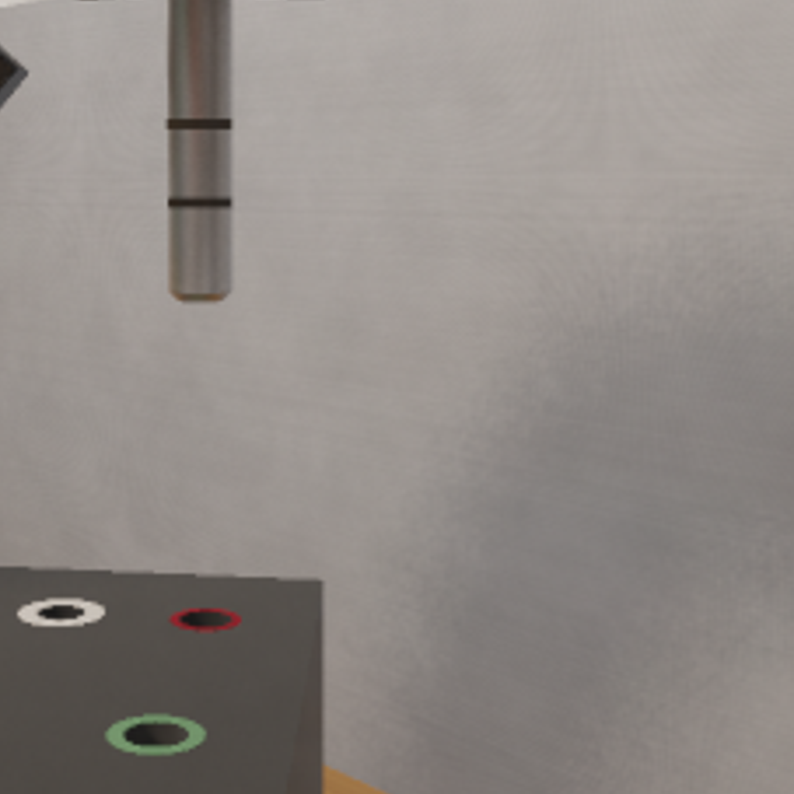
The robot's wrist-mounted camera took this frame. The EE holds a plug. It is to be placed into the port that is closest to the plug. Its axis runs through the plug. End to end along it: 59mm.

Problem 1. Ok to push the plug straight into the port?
No. Move the plug 4.5 mm to the left. Then guide it straight in.
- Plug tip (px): (200,300)
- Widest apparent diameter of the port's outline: 66 px
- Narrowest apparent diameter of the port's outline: 26 px
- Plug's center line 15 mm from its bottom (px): (200,145)
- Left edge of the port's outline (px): (122,734)
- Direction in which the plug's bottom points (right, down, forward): [0.00, 1.00, 0.07]
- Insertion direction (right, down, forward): [0.00, 1.00, 0.07]
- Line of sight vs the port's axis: 68 degrees
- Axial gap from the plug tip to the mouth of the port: 43.2 mm
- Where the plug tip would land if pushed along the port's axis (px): (200,734)
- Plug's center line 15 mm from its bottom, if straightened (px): (200,145)
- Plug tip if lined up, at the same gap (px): (154,300)
